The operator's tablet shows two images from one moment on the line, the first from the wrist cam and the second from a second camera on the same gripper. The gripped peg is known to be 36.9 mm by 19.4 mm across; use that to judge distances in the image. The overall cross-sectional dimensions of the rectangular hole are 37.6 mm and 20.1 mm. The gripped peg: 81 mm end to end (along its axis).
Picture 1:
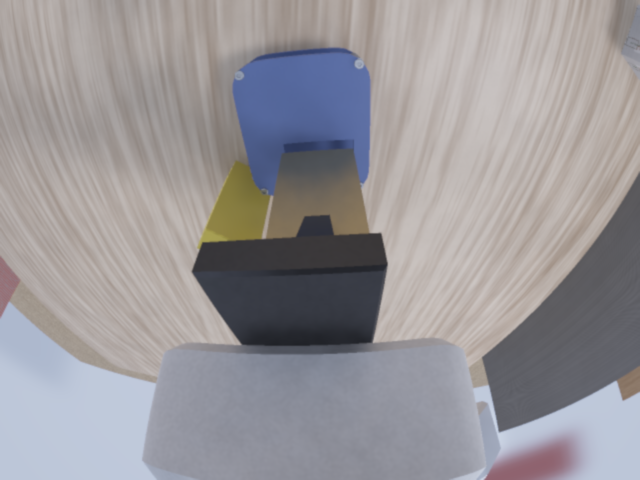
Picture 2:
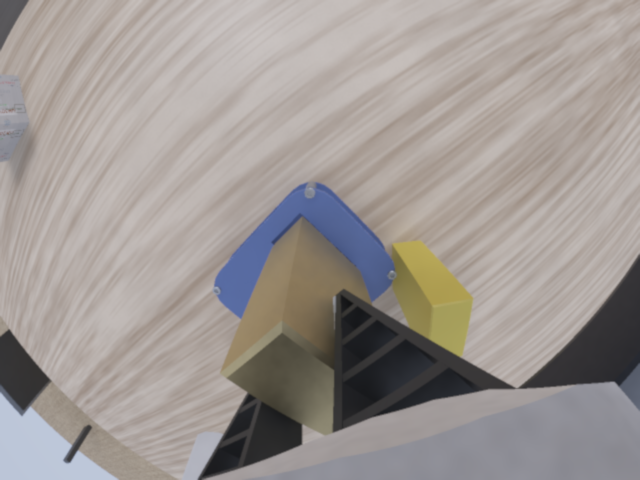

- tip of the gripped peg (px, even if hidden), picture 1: (318, 164)
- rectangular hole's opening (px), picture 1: (319, 157)
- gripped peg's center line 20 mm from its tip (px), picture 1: (318, 187)
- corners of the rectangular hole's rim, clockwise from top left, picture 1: (283, 144), (353, 139), (354, 171), (288, 175)
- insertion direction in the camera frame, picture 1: [0.00, -0.71, 0.70]
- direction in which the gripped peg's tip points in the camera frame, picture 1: [-0.01, -0.74, 0.68]
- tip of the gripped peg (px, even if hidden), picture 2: (317, 258)
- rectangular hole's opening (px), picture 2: (314, 254)
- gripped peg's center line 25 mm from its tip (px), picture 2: (317, 282)
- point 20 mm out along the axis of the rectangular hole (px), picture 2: (312, 273)
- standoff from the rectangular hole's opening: 0.0055 m
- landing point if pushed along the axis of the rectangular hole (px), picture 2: (317, 253)
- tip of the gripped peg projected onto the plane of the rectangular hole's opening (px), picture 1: (318, 159)
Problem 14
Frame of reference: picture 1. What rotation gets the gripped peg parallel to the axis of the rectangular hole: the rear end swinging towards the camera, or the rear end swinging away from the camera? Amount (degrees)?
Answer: 2 degrees towards
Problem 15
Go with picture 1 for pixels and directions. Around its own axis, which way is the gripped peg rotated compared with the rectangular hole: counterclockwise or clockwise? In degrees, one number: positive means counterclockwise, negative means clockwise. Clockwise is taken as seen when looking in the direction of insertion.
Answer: 0
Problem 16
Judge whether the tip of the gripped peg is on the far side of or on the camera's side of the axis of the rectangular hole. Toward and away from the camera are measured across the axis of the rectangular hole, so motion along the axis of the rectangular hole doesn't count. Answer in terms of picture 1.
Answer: far side
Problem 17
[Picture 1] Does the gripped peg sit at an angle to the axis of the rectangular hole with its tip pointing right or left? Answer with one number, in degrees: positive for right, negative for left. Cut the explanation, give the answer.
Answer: 0
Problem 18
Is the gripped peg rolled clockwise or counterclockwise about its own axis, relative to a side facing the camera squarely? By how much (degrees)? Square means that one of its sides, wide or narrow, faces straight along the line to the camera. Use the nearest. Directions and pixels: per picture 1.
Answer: 4 degrees counterclockwise
